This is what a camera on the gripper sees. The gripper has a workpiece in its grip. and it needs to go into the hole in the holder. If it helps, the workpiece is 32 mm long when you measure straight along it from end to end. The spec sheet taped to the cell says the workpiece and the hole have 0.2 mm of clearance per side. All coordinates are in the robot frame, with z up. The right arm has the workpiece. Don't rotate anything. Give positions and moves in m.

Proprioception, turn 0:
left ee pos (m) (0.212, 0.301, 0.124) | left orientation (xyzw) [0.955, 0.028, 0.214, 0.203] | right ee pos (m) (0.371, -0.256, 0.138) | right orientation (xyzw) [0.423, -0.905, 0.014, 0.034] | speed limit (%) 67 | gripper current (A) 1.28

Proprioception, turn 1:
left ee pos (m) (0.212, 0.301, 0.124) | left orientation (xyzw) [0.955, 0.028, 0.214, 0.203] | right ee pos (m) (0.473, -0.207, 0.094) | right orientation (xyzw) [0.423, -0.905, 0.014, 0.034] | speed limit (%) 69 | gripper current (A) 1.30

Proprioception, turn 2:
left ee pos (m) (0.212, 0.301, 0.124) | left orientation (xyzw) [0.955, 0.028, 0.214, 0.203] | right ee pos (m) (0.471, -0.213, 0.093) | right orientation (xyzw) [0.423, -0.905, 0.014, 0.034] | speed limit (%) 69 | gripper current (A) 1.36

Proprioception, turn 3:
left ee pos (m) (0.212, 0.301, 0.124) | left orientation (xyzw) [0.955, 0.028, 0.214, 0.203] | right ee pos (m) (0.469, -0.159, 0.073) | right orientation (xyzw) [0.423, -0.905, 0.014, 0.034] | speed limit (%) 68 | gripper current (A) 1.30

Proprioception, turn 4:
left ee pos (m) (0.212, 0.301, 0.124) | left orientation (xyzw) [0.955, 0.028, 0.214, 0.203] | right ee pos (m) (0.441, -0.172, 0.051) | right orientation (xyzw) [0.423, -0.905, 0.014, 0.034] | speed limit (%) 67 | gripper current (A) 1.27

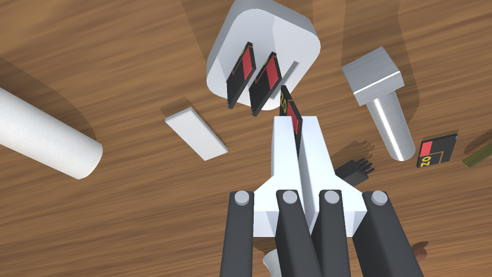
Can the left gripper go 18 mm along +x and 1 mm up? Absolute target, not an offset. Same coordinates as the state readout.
(0.230, 0.301, 0.125)

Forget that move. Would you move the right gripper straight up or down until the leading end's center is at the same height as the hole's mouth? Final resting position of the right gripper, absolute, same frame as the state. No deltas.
(0.441, -0.172, 0.037)
